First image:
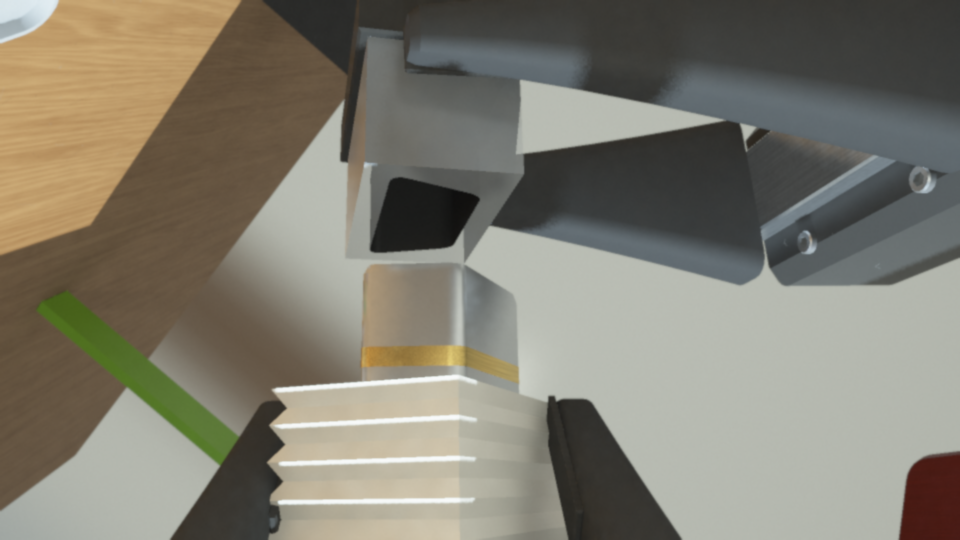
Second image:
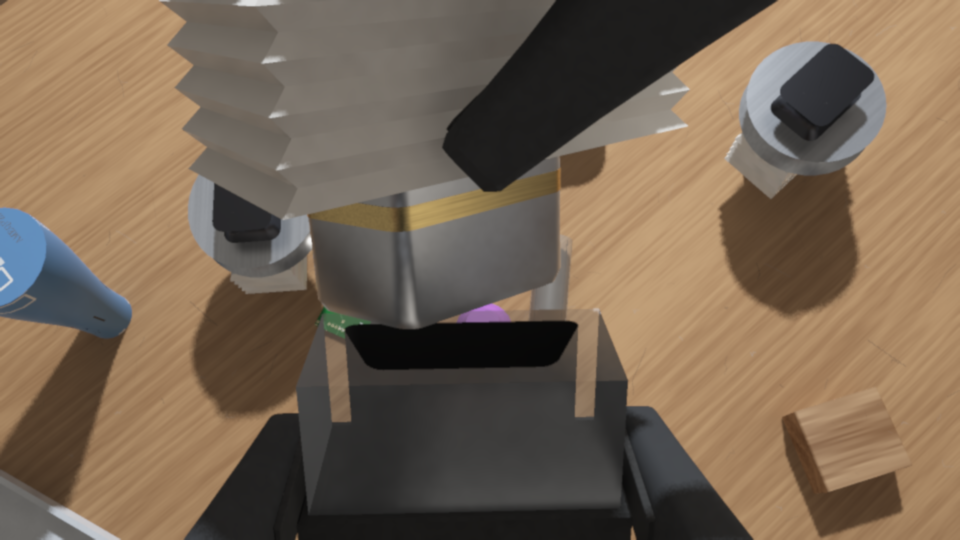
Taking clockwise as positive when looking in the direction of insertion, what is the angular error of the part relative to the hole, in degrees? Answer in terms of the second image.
-35°
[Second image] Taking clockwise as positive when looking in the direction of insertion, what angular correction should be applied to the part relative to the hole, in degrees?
35°
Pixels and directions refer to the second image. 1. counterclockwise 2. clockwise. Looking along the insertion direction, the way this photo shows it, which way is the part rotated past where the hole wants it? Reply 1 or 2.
1
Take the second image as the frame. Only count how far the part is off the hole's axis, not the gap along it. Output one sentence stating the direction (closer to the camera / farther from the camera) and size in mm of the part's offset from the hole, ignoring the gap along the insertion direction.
The part is 5 mm closer to the camera.
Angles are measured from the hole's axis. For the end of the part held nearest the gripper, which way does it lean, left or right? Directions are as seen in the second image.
left
